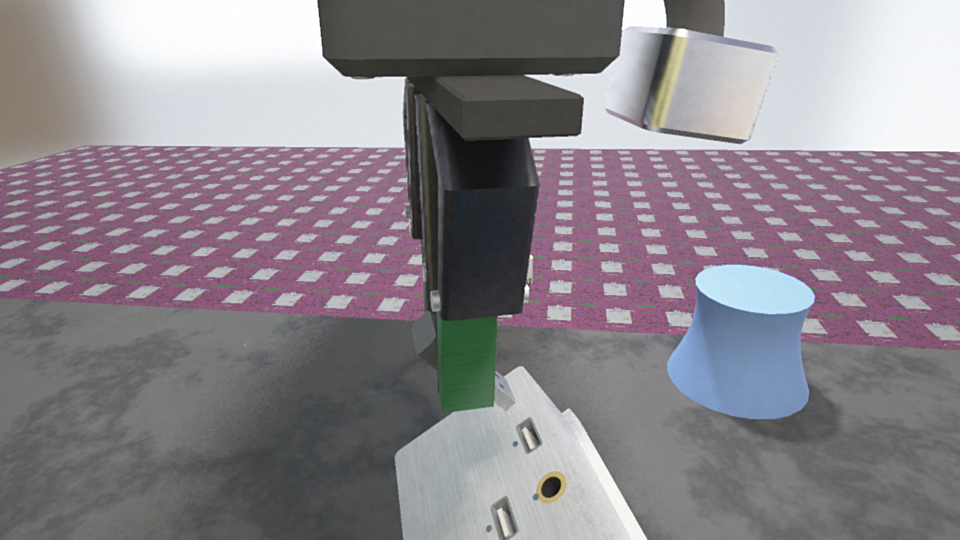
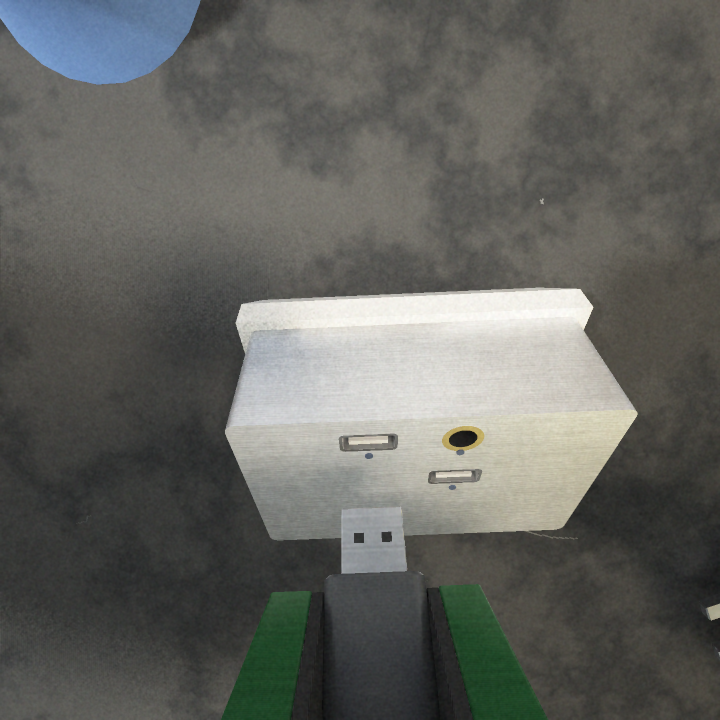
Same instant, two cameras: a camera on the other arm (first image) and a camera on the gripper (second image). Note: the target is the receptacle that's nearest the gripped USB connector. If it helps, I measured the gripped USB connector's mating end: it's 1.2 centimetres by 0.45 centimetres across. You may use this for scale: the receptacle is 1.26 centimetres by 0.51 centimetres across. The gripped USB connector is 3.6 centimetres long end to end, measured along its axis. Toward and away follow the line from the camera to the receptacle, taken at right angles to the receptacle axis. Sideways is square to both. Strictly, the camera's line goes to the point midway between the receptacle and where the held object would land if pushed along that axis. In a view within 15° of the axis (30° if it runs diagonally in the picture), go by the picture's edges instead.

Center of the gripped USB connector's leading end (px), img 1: [506, 395]
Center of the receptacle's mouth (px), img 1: [528, 435]
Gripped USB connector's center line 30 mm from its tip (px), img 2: [380, 703]
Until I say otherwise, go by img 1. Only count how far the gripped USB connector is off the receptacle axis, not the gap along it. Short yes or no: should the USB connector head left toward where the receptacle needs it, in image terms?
Yes
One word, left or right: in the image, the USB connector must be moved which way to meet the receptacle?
left
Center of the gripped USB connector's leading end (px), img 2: [371, 510]
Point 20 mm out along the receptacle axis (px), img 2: [372, 523]
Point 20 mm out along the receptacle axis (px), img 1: [496, 398]
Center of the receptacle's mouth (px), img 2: [368, 442]
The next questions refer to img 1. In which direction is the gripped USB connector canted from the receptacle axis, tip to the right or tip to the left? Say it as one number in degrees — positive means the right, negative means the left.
9
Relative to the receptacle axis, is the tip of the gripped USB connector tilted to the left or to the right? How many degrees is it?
Right, 9°
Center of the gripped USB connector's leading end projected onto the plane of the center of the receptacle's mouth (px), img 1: [536, 429]
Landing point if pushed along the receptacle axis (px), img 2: [368, 434]
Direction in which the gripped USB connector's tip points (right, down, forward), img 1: [0.67, 0.60, 0.43]
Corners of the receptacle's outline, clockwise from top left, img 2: [341, 437], [394, 435], [394, 447], [343, 449]
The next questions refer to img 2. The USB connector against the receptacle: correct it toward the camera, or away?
away
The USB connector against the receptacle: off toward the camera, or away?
toward the camera
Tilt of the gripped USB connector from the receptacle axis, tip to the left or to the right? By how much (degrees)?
0°
